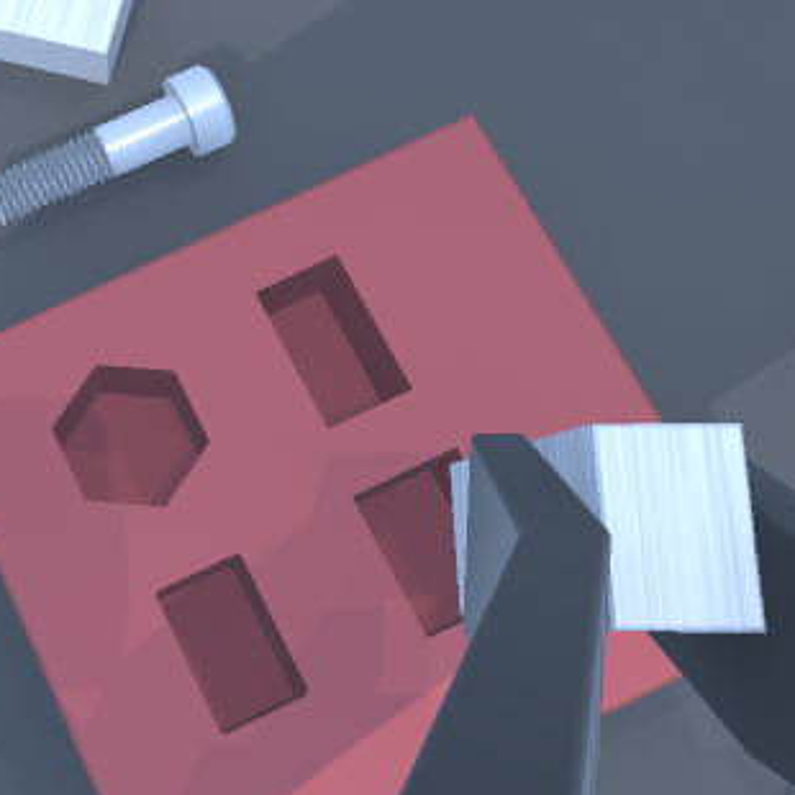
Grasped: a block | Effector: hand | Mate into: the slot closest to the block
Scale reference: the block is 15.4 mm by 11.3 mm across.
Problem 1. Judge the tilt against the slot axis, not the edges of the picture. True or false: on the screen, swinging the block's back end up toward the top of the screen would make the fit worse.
False
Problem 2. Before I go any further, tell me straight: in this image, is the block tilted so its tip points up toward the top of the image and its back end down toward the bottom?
Yes
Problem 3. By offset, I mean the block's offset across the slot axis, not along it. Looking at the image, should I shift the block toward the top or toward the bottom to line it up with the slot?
Shift it toward the top of the image.
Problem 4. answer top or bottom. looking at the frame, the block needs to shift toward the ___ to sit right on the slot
top
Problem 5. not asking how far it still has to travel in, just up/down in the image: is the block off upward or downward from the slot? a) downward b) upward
a
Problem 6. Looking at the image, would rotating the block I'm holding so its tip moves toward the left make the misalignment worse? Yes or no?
Yes
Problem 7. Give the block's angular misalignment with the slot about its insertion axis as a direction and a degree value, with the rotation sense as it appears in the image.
clockwise 25 deg
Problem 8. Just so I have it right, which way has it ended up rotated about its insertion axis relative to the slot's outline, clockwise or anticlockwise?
Clockwise
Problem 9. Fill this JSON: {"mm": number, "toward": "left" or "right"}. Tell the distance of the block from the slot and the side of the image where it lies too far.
{"mm": 1.3, "toward": "right"}
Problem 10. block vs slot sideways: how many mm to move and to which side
1.3 mm, left
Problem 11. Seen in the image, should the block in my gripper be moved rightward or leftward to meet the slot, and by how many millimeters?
Leftward, 1.3 mm
